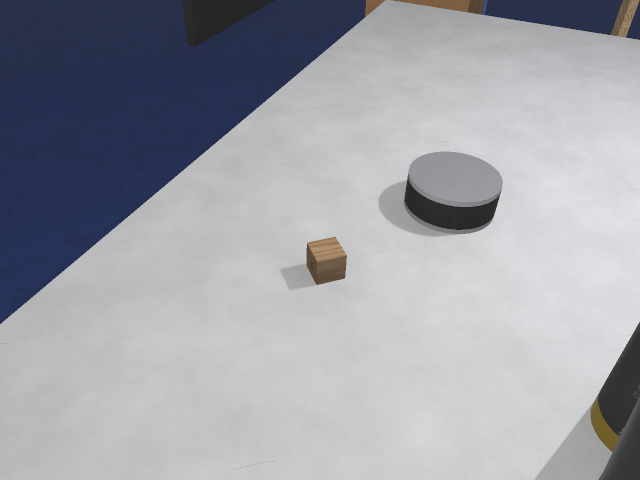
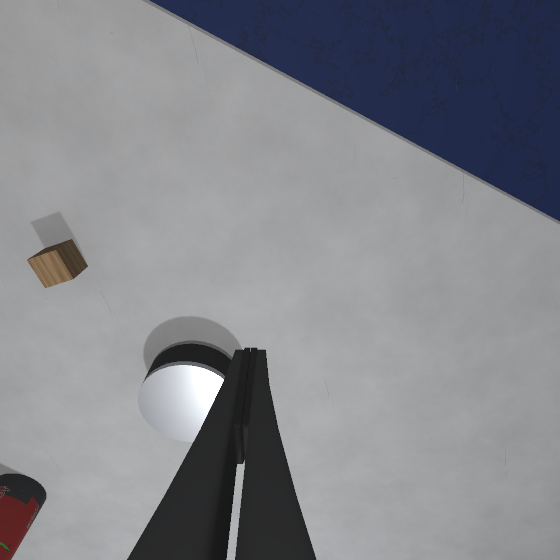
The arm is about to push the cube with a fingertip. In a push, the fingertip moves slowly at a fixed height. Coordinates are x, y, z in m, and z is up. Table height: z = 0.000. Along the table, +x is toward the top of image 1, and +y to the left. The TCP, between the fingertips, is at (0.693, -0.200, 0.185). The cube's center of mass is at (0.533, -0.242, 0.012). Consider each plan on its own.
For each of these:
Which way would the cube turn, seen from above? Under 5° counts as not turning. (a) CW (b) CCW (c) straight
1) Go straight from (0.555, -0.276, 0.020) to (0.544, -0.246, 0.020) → b
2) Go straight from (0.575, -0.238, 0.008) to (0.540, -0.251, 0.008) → a
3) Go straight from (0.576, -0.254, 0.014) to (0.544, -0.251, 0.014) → a
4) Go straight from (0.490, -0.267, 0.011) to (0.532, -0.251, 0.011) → b
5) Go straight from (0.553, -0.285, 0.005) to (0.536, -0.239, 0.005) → b
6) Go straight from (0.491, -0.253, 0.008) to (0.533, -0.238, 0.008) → a
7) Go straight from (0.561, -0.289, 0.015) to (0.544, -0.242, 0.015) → b
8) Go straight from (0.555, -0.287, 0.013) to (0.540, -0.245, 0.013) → b
